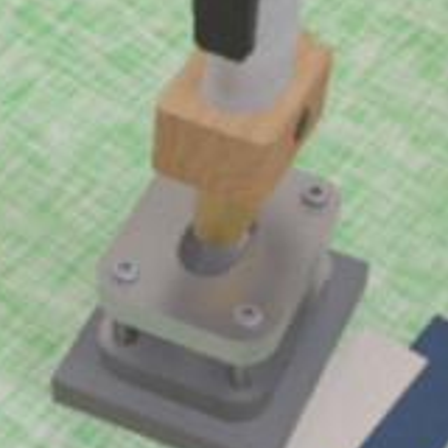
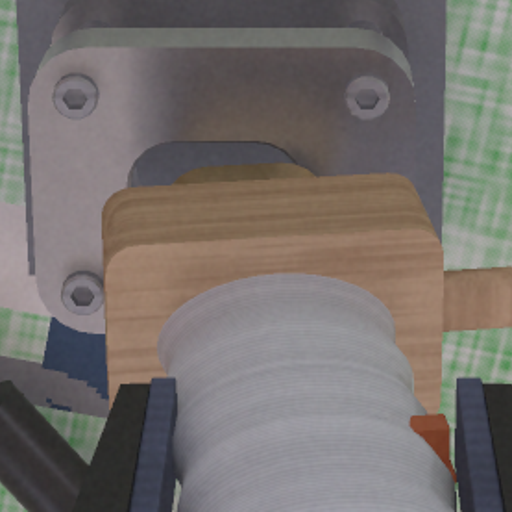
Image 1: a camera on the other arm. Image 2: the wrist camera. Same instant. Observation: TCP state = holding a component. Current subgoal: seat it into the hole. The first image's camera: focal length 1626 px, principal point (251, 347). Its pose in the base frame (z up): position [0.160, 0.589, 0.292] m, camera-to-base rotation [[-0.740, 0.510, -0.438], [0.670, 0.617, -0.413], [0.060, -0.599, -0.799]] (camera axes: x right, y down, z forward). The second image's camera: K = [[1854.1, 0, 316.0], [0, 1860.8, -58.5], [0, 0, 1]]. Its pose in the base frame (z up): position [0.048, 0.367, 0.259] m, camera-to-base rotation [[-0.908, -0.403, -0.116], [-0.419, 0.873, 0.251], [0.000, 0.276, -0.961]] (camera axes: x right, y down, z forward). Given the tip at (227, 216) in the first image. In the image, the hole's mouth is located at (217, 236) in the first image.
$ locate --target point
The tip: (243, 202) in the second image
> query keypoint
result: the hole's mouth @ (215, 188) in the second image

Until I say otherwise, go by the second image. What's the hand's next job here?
Swing the component's rear end 7.9° left, pivoting on its tip. Shift the component 3.3 mm left. Then guide it straight in.
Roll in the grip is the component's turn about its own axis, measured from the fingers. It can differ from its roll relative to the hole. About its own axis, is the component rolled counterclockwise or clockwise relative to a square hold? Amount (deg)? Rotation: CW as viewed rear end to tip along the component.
0.0°
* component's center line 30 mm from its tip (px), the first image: (246, 85)
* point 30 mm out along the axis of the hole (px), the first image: (224, 120)
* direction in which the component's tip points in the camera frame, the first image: [-0.12, 0.69, 0.71]
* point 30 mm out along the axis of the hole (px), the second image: (199, 313)
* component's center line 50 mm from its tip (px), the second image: (302, 441)
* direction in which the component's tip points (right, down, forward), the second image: [-0.14, -0.28, 0.95]
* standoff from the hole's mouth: 2.5 mm
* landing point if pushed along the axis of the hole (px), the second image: (244, 193)
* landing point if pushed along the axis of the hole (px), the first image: (227, 225)
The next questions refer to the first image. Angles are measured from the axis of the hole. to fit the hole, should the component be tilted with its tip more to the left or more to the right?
right
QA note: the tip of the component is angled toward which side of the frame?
Left
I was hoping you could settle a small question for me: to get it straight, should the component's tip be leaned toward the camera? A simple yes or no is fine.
No
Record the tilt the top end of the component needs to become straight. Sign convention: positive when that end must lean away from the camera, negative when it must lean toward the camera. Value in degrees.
-7.4°
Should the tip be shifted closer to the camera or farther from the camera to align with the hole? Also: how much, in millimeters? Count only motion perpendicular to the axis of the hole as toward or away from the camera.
closer, 2.8 mm
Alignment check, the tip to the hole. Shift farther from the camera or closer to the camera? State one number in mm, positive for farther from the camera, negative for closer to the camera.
-2.8
